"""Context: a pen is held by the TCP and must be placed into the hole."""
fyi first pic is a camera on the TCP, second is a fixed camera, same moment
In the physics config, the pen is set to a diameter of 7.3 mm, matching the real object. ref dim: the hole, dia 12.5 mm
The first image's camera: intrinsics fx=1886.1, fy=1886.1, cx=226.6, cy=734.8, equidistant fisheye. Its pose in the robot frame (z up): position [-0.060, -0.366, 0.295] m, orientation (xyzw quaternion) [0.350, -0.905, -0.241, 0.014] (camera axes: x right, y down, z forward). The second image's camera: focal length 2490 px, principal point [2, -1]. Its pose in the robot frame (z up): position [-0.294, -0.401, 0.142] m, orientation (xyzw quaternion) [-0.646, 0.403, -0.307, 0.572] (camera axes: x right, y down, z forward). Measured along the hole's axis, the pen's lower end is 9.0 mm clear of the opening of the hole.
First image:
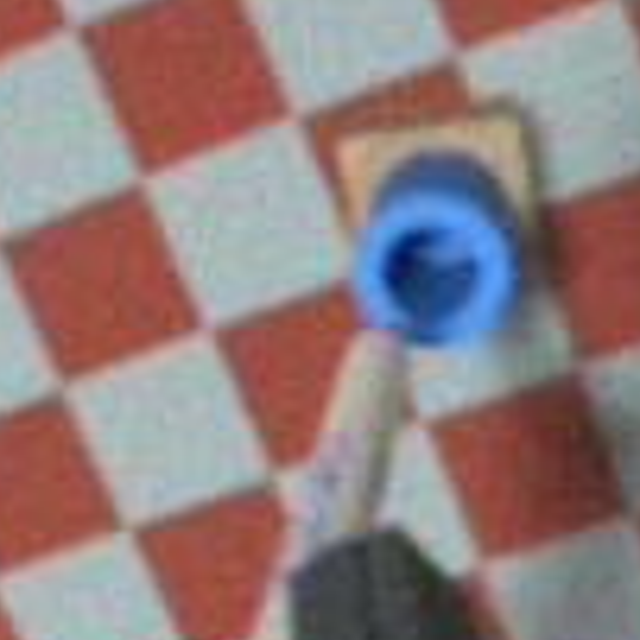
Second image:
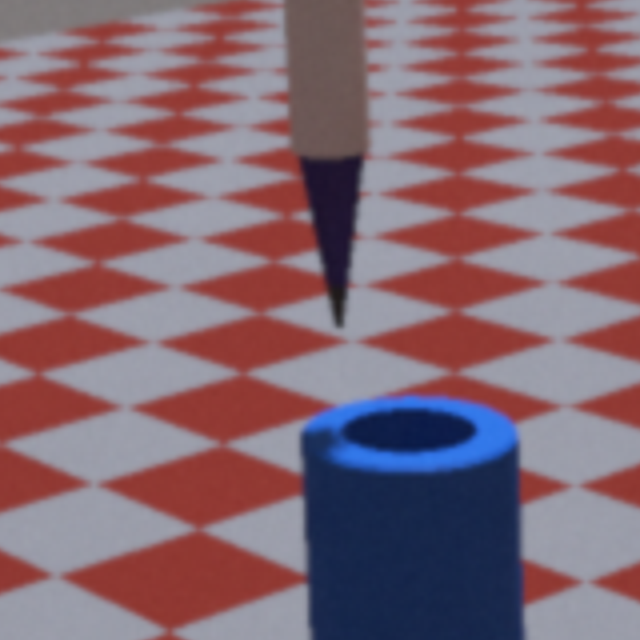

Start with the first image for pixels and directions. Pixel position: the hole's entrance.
[430, 272]
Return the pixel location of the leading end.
[388, 325]
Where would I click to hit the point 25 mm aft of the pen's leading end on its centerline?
[373, 381]
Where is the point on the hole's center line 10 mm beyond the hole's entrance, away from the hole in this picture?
[426, 290]
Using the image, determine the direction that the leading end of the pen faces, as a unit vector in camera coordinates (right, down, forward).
[0.15, -0.45, 0.88]
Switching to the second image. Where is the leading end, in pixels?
[339, 327]
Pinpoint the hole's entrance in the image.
[408, 430]
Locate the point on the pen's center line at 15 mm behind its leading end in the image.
[331, 169]
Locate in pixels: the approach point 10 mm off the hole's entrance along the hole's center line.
[404, 324]
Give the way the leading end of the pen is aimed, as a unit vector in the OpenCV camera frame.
[0.07, 0.99, 0.16]
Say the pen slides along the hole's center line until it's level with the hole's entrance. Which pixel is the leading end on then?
[343, 421]
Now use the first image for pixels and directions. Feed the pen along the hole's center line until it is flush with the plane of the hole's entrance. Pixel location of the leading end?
[393, 307]
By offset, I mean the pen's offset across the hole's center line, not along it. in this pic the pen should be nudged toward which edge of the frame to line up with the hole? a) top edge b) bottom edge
a
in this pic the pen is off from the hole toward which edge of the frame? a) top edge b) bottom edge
b
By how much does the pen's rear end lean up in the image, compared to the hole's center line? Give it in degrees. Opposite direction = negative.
0
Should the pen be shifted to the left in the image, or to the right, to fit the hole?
It should be shifted to the right.
